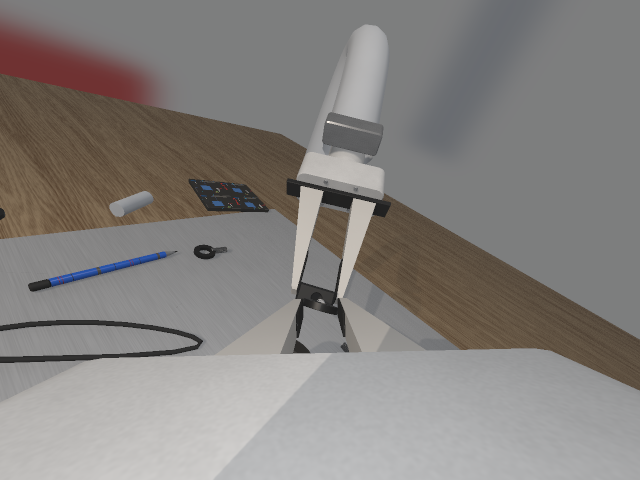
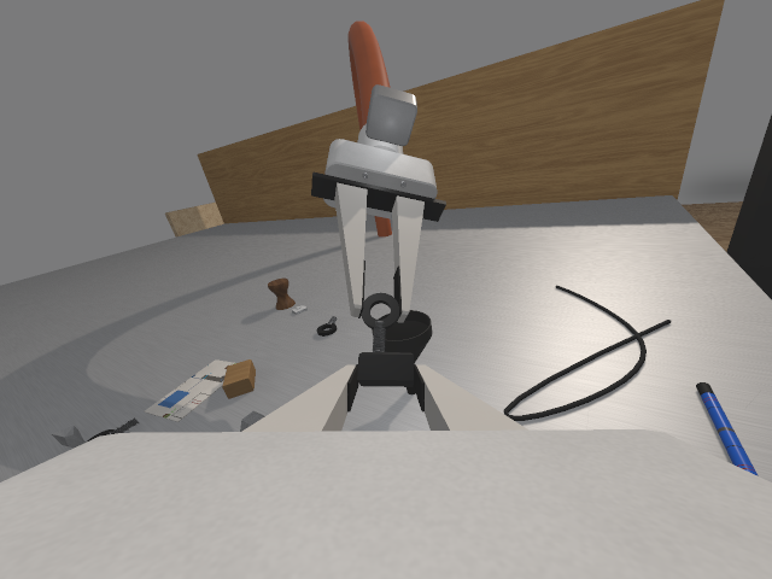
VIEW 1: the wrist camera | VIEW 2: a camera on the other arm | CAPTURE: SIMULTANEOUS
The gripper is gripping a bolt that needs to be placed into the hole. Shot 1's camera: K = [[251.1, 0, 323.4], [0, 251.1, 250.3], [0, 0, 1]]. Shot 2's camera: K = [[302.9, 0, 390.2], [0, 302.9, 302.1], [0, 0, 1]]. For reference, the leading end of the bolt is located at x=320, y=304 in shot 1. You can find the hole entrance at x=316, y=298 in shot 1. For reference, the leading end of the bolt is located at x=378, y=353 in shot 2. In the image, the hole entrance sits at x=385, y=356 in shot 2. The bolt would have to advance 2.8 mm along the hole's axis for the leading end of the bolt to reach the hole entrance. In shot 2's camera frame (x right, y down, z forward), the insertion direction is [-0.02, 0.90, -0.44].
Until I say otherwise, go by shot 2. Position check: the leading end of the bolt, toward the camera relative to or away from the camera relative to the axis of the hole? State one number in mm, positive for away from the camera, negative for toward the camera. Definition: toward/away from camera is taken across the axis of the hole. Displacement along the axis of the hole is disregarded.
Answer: 3.8
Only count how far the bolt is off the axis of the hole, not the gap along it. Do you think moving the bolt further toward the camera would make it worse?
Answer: No
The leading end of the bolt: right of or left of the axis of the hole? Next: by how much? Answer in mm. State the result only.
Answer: Left, 4.1 mm
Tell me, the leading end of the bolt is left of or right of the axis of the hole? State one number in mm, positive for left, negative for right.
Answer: 4.1
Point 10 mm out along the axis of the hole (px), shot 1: x=316, y=298
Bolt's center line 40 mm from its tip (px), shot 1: x=320, y=307
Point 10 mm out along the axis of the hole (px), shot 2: x=385, y=340
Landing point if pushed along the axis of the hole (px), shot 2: x=378, y=357
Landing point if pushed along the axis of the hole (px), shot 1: x=320, y=303
